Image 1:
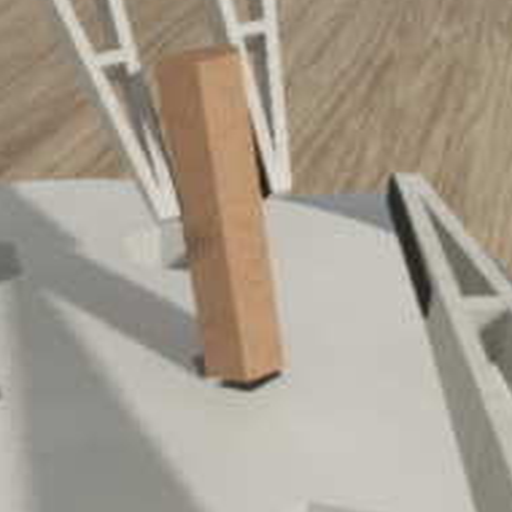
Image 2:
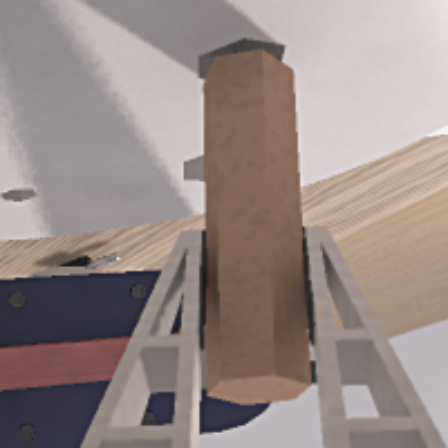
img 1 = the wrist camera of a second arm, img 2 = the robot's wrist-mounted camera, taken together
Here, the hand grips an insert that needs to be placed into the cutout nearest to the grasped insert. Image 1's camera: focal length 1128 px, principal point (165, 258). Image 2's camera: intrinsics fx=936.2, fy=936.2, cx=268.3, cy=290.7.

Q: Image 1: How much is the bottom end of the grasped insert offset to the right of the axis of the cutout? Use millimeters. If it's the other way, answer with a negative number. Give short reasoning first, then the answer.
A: Tip at (245, 362), cutout at (236, 367)
Gap along the axis ≈ 1.8 mm
Pushed straight in, it lands at (244, 372)
Its miss has a component of 8.4 px right
Scale that way ≈ 6.17 px/mm
Offset = 8.4 / 6.17 = 1.4 mm
=> 1.4
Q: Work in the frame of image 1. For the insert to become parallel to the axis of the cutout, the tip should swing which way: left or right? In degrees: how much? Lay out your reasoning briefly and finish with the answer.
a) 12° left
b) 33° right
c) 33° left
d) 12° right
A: Tip at (245, 362)
50 mm back along its center line: (197, 55)
If it were straight, that would be at (265, 61)
The difference has a component of 69.1 px left
At about 6.94 px/mm, that's 69.1 / 6.94 = 10.0 mm
Its back end leans asin(10.0 / 50) = 12° that way, so its tip points right
=> a
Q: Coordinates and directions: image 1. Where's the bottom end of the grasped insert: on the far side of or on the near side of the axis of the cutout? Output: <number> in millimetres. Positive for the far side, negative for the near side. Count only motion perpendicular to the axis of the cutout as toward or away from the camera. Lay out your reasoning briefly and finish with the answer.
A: Image 1: tip at (245, 362), cutout at (236, 367)
Image 2: tip at (248, 76), cutout at (241, 62)
Let g be the gap along the axis, d the offset away from image 1's camera, and s the offset to the right in image 1
s ≈ 1.4 mm
In image 1 it looks 0.8 mm out along the axis: 0.85 g + 0.53 d = 0.8
In image 2 it looks 2.4 mm out along the axis: 0.9 g - 0.38 d + 0.19 s = 2.4
Solving: g = 1.8 mm, d = -1.4 mm
=> -1.4
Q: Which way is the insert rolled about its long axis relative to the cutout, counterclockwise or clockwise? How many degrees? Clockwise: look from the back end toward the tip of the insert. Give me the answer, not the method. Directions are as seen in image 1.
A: clockwise, 14°
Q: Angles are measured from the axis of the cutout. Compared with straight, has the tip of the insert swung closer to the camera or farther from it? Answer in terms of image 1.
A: closer
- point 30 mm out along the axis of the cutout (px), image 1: (246, 198)
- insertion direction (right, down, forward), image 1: [-0.02, 0.89, 0.45]
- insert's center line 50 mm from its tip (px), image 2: (258, 389)
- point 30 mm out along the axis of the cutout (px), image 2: (276, 249)
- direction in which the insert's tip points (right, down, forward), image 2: [-0.04, -0.93, 0.38]
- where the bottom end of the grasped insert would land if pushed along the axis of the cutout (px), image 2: (246, 66)
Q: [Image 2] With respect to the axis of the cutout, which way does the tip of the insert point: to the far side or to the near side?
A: far side
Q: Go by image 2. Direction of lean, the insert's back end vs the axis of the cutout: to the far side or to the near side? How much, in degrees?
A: near side, 11°
